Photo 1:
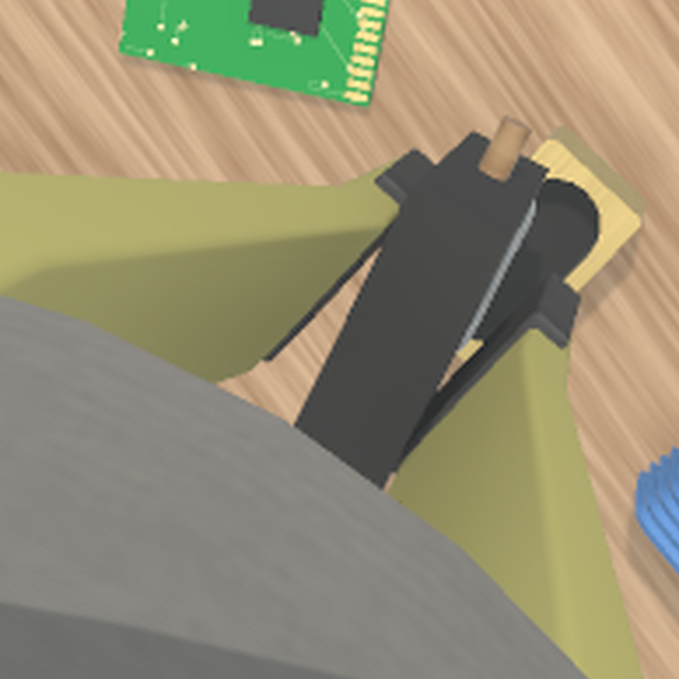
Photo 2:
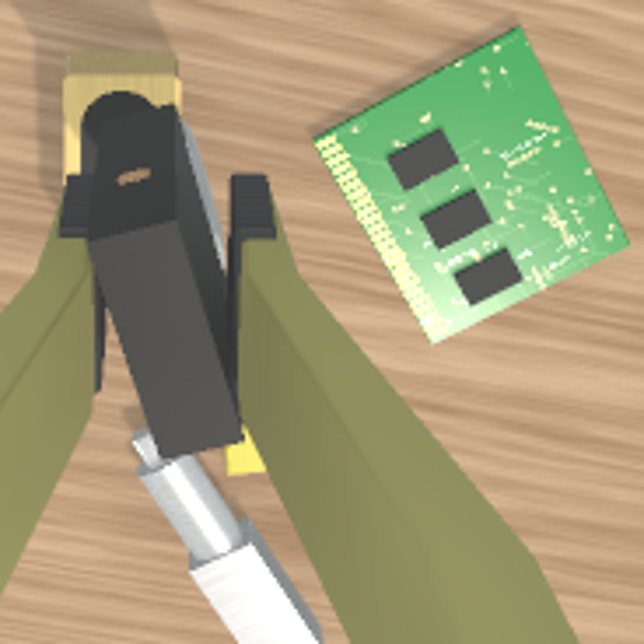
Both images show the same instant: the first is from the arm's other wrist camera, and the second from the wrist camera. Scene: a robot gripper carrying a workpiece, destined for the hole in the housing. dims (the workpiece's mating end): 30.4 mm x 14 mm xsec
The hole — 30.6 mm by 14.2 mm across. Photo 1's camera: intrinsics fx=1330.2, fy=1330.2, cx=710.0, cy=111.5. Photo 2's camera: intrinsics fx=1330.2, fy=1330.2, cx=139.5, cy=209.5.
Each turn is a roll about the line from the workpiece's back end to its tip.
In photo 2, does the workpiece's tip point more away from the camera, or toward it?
away

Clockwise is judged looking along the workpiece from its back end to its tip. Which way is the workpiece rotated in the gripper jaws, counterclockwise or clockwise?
counterclockwise

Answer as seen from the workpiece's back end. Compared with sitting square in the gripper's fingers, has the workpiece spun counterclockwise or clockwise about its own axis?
counterclockwise

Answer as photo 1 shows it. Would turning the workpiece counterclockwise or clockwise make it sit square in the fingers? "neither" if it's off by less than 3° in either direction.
clockwise

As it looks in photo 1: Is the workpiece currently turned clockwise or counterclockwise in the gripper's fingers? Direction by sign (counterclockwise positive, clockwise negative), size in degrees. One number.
16
